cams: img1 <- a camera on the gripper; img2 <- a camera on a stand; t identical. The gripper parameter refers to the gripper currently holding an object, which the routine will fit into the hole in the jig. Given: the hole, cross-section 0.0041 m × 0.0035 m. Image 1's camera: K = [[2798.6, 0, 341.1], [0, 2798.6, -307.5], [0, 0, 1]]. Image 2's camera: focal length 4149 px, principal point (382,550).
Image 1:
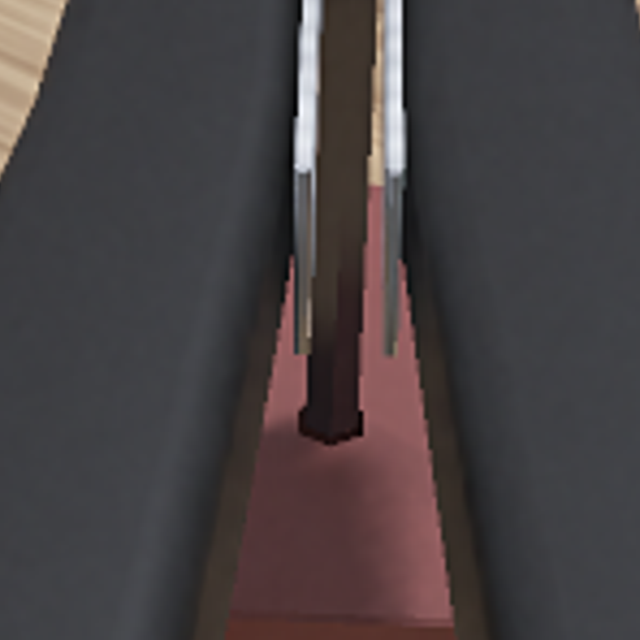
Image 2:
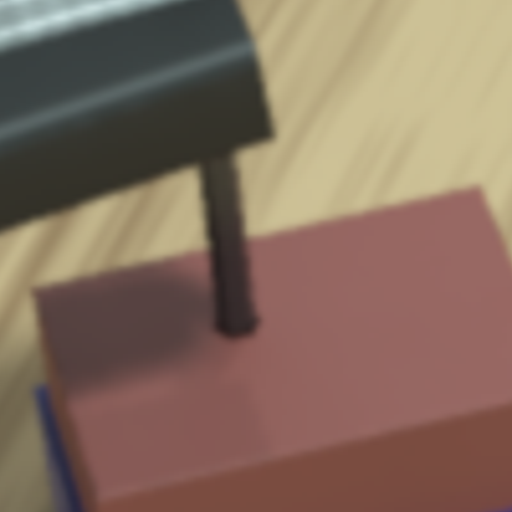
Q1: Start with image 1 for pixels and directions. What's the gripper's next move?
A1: It's lined up and straight, so slide it straight in.
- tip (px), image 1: (331,419)
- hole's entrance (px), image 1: (330,422)
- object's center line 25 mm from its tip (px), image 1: (349,20)
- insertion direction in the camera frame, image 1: [-0.04, 0.91, 0.41]
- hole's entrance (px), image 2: (236,323)
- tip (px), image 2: (236,322)
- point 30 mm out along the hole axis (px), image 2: (202,37)
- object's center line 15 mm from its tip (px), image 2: (220,184)
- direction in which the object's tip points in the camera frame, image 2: [0.06, 0.67, 0.74]
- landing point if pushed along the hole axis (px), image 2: (237,323)
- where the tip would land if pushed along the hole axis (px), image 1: (331,422)
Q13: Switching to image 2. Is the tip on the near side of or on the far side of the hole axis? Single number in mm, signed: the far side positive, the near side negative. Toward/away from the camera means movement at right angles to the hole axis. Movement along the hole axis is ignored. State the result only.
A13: 0
